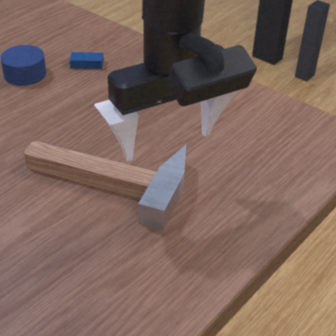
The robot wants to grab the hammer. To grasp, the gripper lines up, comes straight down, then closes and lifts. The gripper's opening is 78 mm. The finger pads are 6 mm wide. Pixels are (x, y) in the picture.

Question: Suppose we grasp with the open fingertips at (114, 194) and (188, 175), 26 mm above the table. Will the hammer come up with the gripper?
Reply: No
